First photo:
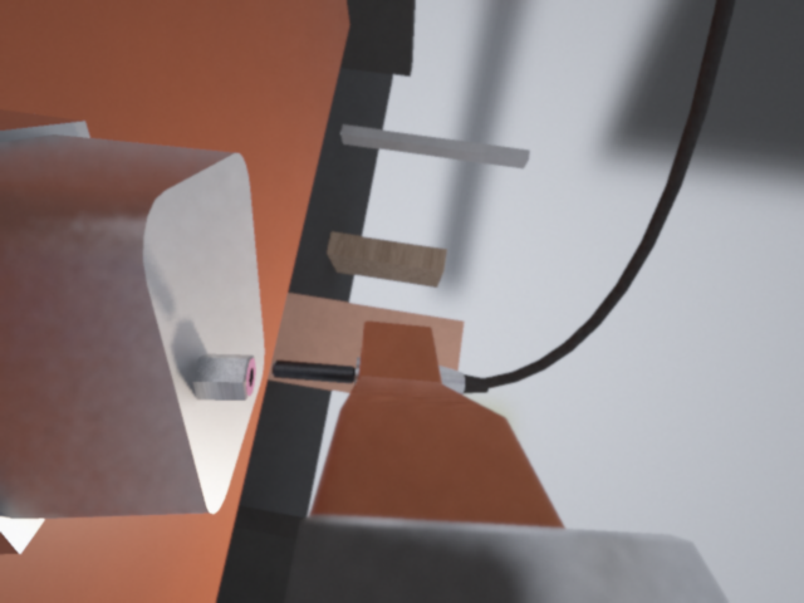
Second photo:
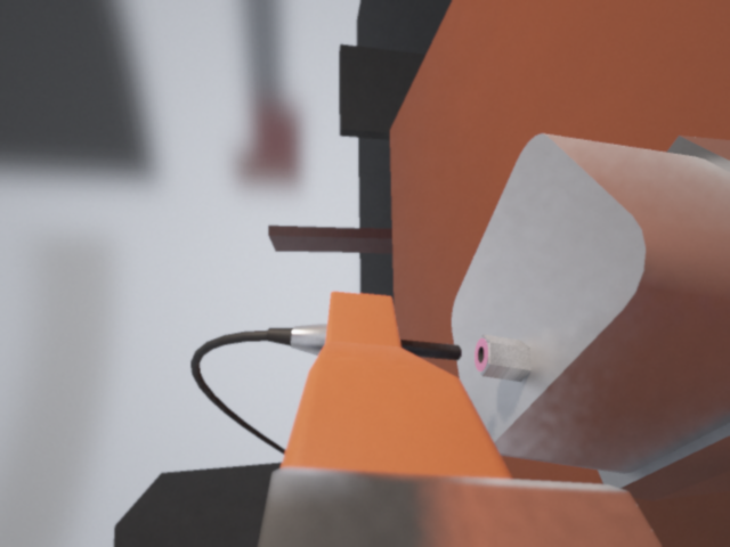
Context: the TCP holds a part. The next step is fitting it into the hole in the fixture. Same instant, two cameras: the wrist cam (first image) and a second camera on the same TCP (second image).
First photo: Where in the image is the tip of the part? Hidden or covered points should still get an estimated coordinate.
(273, 368)

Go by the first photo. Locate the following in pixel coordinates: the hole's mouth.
(251, 377)

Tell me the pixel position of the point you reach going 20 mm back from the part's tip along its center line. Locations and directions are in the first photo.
(364, 375)

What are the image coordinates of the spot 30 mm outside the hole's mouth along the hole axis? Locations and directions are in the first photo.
(387, 379)

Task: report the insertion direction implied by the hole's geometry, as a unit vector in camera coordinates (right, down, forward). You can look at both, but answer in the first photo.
[-0.99, -0.04, -0.14]

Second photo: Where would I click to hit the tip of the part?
(459, 353)

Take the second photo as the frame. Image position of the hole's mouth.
(481, 354)

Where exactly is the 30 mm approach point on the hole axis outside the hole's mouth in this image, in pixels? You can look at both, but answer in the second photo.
(361, 336)

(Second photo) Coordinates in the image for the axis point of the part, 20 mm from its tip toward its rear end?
(382, 345)

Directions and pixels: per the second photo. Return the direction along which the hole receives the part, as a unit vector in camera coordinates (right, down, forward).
[0.99, 0.15, 0.00]

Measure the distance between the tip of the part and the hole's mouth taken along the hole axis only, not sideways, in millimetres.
5

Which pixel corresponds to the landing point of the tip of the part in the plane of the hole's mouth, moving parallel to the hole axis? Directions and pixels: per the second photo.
(477, 355)

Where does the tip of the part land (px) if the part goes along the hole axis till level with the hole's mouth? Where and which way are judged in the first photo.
(251, 368)

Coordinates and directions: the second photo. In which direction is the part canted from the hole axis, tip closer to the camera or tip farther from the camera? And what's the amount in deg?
3° farther

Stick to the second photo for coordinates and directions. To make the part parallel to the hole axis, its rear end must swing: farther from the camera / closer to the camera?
Farther

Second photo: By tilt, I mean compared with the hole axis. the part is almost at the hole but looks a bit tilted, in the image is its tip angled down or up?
its tip is angled up.

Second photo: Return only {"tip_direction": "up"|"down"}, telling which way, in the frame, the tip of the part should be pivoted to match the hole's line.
{"tip_direction": "down"}

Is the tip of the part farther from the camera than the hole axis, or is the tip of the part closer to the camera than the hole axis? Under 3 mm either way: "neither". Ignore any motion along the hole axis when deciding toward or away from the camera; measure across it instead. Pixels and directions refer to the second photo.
neither

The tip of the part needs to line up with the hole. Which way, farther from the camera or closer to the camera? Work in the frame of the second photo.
Closer
